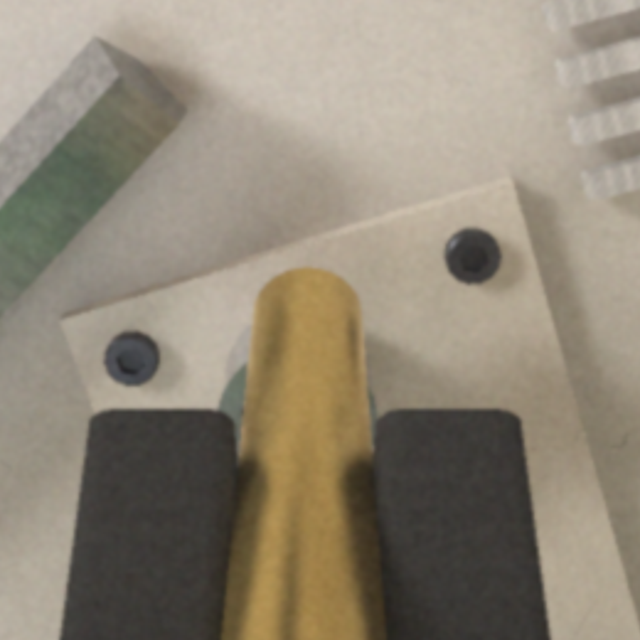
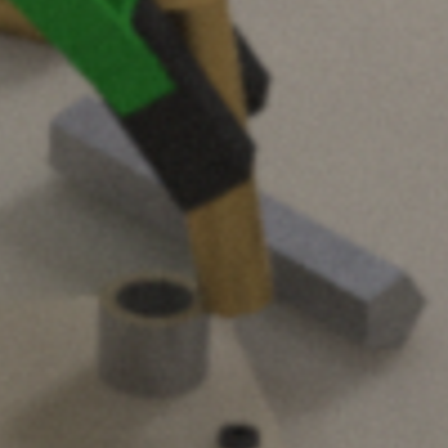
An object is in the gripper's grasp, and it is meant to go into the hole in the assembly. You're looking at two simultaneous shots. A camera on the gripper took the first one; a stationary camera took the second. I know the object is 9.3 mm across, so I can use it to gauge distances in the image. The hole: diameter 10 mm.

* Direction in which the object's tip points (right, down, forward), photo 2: [0.17, 0.88, 0.45]
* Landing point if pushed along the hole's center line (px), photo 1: [307, 311]

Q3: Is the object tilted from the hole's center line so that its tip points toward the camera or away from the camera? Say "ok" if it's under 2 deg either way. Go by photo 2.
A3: ok
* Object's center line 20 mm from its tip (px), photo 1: [305, 460]
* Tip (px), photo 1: [307, 316]
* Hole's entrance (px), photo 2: [154, 298]
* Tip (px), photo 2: [237, 299]

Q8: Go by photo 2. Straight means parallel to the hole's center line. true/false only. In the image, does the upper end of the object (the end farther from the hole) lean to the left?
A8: true

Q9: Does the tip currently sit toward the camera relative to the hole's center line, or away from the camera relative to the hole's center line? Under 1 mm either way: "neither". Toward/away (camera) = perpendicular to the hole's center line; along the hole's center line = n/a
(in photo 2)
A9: Toward
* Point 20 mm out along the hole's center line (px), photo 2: [159, 154]
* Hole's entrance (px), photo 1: [297, 421]
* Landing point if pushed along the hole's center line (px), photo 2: [236, 308]
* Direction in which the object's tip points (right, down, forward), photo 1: [0.01, -0.41, 0.91]
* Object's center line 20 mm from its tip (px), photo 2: [214, 154]

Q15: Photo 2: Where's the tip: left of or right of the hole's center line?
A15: Right

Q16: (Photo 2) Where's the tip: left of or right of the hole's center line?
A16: Right

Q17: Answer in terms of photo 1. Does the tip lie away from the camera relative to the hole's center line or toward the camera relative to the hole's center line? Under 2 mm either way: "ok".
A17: Toward

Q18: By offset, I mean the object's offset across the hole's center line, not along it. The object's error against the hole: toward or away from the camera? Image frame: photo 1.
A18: Toward
